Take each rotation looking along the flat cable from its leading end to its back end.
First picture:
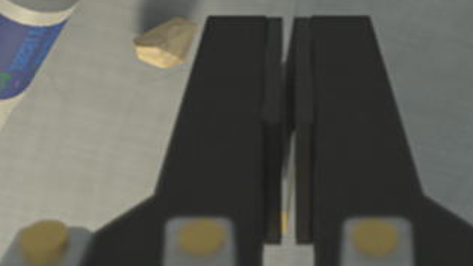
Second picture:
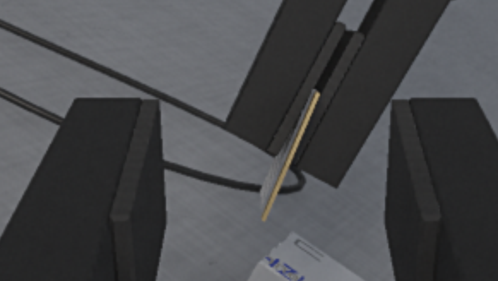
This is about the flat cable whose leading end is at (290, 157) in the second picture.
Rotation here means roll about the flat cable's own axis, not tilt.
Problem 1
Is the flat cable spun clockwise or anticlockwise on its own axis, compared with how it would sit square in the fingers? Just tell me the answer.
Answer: Anticlockwise
